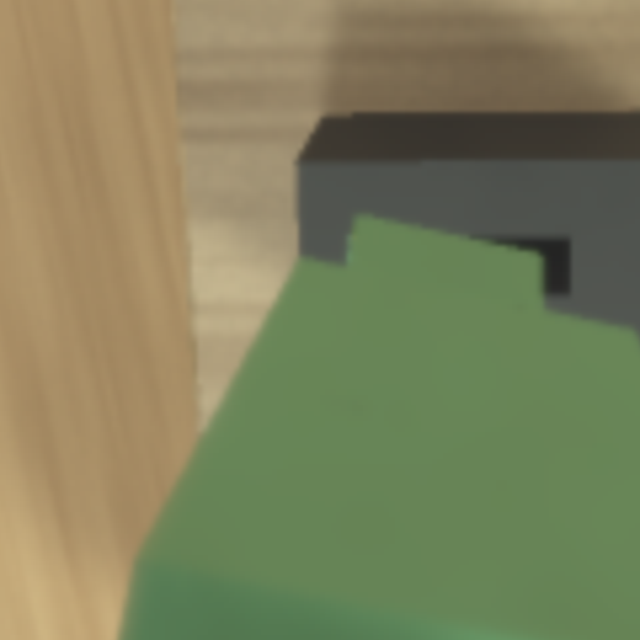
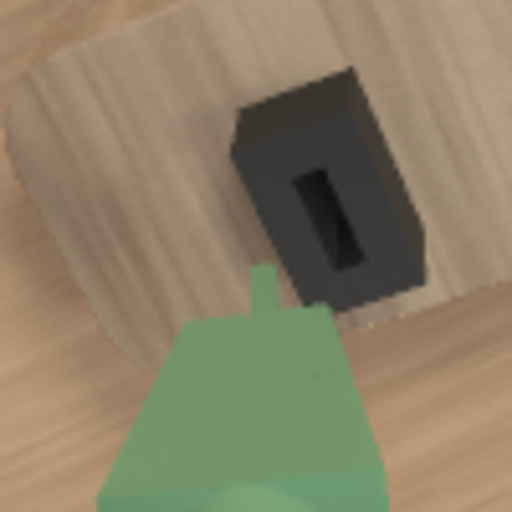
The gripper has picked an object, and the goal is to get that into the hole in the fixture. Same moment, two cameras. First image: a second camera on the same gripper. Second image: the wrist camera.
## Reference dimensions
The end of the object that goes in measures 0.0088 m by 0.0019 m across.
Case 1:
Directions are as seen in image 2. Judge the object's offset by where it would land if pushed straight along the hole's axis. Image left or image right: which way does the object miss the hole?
Image left

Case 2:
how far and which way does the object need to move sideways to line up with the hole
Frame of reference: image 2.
4.0 mm right

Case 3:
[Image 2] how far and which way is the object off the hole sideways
4.0 mm left

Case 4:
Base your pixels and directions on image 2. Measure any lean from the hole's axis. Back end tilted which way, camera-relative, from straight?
Toward the camera.

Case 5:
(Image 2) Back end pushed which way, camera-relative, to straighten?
Away from the camera.

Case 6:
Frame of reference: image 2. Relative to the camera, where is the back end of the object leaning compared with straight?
Toward the camera

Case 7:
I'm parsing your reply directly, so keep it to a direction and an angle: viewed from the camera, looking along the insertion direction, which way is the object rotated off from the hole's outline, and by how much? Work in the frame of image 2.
clockwise 15.4°

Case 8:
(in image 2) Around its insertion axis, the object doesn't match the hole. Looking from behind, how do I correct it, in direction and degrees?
Counter-clockwise by 15.4°

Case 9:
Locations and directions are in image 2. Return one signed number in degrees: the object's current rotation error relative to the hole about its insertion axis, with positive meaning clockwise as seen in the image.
15.4

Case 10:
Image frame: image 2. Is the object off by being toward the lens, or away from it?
Away from the lens, 2.4 mm.

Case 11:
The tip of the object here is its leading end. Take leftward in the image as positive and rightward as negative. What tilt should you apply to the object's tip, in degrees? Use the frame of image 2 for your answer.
-3.4°
